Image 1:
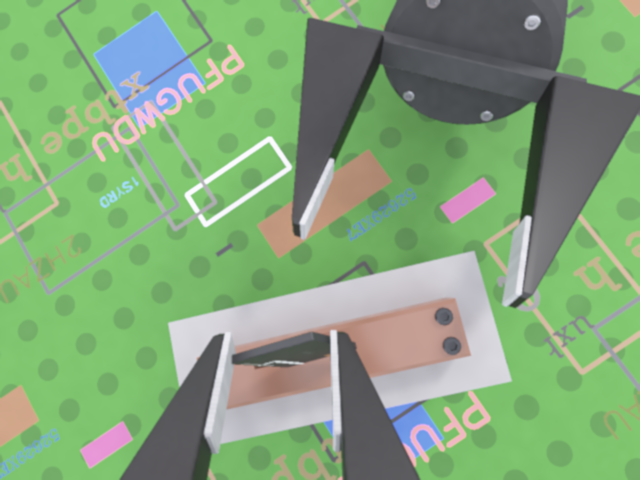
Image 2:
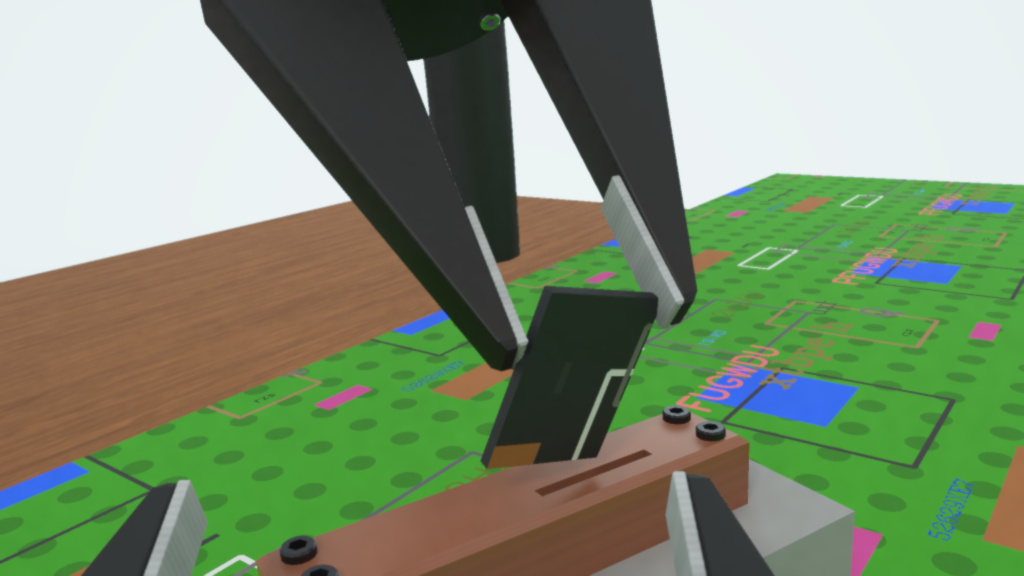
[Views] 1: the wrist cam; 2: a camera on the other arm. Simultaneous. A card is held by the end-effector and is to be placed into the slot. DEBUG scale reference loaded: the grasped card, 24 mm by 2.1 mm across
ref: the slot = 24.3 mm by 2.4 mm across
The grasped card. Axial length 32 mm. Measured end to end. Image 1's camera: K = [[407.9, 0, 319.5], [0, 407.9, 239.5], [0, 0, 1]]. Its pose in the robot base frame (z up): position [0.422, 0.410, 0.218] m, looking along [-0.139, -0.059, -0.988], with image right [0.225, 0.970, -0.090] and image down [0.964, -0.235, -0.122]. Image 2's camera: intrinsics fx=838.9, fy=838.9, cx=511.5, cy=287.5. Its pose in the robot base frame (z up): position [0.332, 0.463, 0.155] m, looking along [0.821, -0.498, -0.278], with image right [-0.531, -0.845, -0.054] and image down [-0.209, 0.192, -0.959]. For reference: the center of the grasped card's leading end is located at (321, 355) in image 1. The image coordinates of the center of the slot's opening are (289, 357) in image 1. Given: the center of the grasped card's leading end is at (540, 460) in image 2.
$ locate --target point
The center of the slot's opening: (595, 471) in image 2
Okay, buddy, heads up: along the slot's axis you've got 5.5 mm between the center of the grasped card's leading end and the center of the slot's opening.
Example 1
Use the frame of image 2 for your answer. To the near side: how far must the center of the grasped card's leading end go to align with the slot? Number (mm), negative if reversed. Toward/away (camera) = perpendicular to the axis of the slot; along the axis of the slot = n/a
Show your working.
Image 2: leading end at (540, 460), slot at (595, 471)
Image 1: leading end at (321, 355), slot at (289, 357)
Let g be the gap along the axis, d the offset away from image 2's camera, and s the offset to the right in image 2
s ≈ -9.3 mm
In image 2 it looks 2.0 mm out along the axis: 0.88 g + 0.48 d + 0.02 s = 2.0
In image 1 it looks -7.4 mm out along the axis: 0.22 g + 0.89 d + 0.39 s = -7.4
Solving: g = 5.5 mm, d = -5.6 mm
Answer: -5.6
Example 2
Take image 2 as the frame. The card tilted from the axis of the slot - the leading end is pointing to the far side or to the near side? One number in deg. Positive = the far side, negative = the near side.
4
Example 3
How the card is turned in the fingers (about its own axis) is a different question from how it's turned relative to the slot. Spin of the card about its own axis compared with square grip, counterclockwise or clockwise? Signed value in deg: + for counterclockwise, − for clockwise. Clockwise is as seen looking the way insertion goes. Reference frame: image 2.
11
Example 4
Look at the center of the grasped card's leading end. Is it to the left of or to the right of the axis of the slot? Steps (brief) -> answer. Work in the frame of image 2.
Leading end at (540, 460), slot at (595, 471)
Gap along the axis ≈ 5.5 mm
Pushed straight in, it lands at (542, 489)
Its miss has a component of 53.8 px left
Scale that way ≈ 5.78 px/mm
Offset = 53.8 / 5.78 = 9.3 mm
Answer: Left
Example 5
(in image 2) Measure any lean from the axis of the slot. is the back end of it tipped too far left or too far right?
right
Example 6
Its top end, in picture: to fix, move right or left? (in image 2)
left
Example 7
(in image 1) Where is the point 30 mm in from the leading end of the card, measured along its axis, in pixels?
(272, 348)
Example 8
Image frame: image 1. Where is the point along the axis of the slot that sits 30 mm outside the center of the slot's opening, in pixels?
(270, 377)
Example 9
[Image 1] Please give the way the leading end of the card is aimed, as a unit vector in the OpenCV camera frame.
[0.40, 0.30, 0.87]
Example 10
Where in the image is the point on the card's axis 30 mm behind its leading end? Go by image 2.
(602, 303)
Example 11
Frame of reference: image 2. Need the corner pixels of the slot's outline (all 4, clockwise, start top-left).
(534, 490), (643, 449), (652, 454), (542, 496)
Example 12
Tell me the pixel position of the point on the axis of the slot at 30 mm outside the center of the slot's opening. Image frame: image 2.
(590, 309)
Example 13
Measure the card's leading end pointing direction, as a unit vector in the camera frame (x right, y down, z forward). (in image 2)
[-0.31, 0.89, 0.34]
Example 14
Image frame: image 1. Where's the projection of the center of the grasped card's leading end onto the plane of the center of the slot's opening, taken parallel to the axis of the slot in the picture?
(322, 352)
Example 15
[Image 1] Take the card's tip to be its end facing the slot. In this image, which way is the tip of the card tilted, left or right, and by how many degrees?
Right, 19 degrees
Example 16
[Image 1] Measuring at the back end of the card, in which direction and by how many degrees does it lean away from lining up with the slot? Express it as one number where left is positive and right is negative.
+19°
